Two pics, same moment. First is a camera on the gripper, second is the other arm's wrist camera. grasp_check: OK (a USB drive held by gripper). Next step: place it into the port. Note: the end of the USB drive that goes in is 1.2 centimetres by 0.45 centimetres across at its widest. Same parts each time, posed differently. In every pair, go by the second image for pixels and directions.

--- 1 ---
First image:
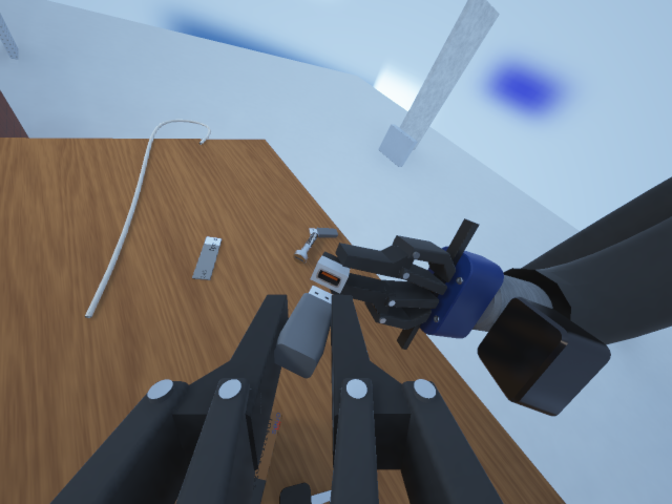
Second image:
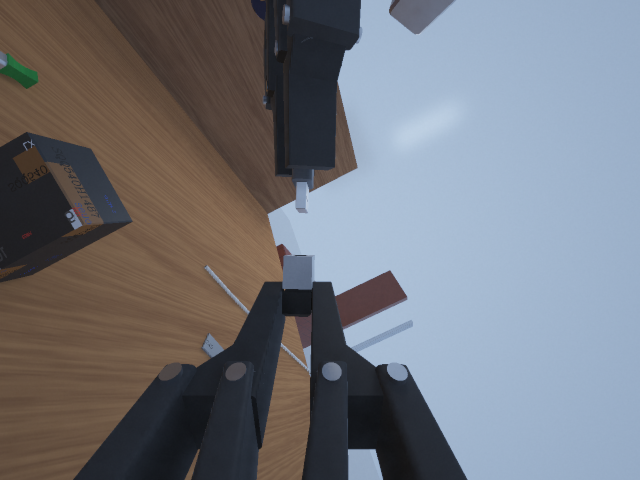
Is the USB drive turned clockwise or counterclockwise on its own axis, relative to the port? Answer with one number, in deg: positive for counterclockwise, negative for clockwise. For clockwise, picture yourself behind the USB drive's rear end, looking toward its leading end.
0
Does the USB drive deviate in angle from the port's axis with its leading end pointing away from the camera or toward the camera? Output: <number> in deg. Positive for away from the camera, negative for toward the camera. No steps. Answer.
0
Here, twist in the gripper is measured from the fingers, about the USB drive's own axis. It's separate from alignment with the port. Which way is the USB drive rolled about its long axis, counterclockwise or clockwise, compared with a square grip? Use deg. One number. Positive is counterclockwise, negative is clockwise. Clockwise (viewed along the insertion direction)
-23
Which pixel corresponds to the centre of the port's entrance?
[300, 255]
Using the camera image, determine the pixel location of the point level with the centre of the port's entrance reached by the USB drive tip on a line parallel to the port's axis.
[300, 255]

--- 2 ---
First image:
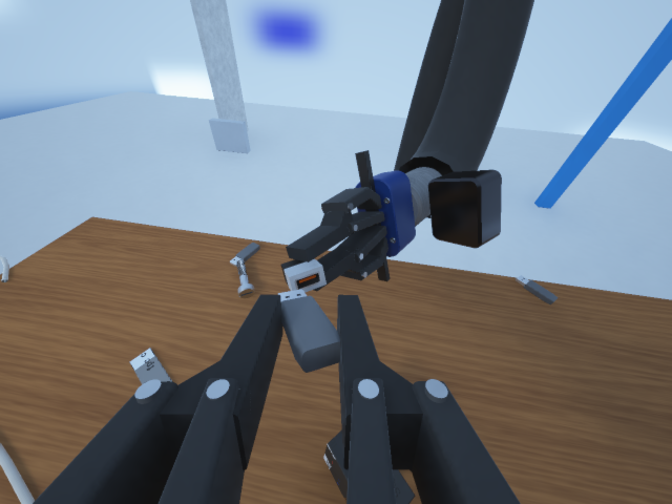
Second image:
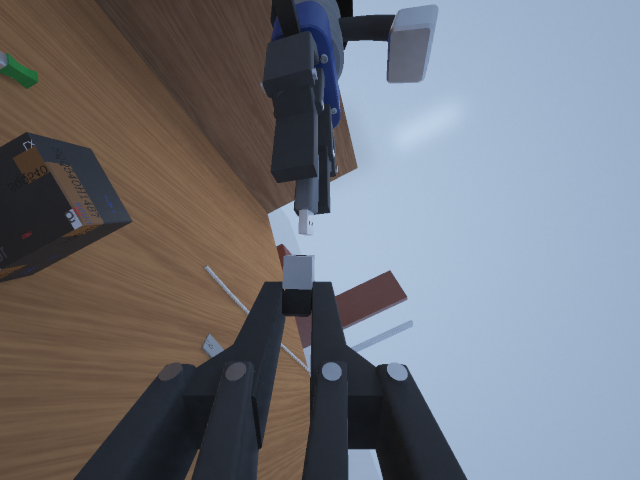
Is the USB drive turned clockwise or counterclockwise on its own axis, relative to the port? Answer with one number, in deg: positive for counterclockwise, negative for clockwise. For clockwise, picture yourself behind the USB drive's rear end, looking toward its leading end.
-11
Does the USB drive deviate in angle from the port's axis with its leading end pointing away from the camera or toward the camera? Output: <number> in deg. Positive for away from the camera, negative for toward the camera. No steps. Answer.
0
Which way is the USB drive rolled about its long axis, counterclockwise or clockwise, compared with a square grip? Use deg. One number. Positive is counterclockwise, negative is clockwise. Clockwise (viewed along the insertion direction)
1
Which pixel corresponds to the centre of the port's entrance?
[300, 255]
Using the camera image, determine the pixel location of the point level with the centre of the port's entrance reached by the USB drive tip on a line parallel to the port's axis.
[305, 254]
